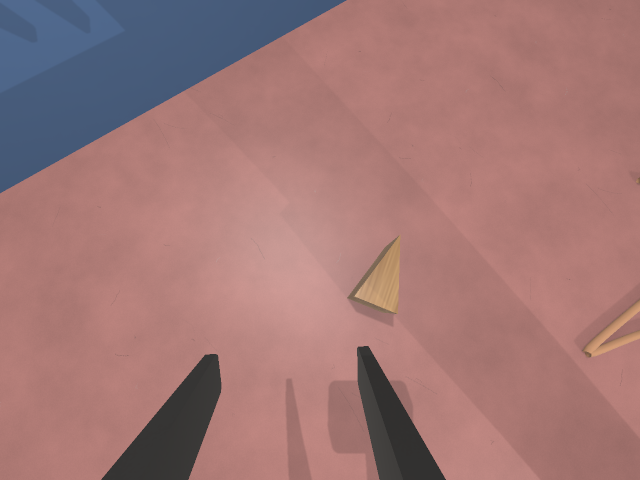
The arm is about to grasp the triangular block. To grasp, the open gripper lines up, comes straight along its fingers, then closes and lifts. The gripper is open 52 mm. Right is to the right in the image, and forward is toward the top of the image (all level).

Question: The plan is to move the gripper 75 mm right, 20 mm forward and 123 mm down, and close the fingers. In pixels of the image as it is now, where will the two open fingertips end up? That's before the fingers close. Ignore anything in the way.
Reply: (361, 310) and (423, 307)

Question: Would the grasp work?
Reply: No

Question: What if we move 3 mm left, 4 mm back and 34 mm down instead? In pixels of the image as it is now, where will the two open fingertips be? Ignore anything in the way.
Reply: (236, 364) and (341, 358)

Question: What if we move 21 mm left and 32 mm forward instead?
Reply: (174, 283) and (304, 278)

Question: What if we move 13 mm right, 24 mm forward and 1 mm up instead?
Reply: (258, 305) and (389, 299)

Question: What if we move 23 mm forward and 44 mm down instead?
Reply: (249, 306) and (343, 302)
